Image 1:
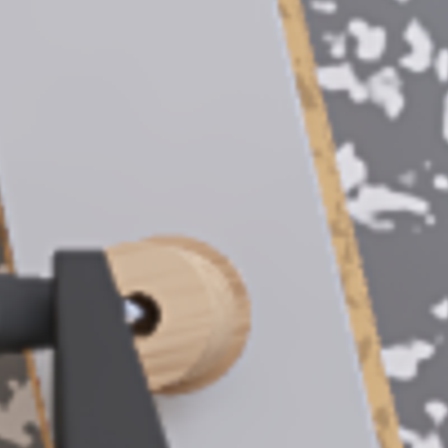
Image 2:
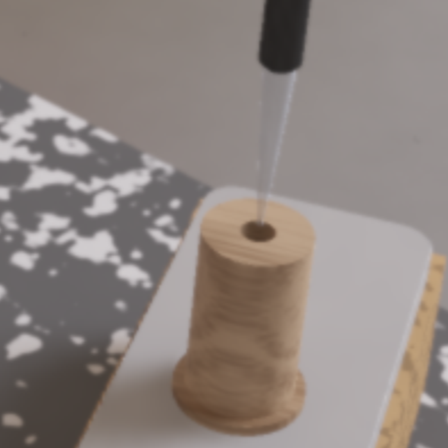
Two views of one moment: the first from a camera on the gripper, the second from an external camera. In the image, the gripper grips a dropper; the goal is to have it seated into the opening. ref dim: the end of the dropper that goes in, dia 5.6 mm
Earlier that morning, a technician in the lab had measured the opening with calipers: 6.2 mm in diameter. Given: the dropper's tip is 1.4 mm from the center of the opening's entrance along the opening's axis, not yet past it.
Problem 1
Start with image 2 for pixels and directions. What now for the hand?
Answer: It's lined up and straight, so slide it straight in.

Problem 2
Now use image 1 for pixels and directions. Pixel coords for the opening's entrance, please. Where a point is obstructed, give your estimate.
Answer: (138, 315)

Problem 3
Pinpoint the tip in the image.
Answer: (136, 313)

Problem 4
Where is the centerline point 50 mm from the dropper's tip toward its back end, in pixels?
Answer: (69, 313)

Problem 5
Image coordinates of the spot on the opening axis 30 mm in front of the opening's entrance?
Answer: (101, 315)

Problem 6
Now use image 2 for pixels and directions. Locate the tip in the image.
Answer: (259, 223)

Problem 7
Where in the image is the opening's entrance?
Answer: (258, 231)

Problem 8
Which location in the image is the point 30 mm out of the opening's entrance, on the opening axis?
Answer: (276, 79)

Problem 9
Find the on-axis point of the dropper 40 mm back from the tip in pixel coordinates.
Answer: (285, 18)

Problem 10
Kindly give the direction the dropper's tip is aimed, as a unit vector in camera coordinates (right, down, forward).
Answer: [-0.09, 0.90, 0.43]

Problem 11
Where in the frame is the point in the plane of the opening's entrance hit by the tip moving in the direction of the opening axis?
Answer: (258, 230)

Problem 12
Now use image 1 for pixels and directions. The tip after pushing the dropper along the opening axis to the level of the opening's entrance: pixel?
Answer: (138, 313)

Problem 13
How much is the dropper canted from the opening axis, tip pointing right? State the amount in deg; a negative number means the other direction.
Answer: 0

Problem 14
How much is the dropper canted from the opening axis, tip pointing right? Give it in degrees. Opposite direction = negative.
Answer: 0
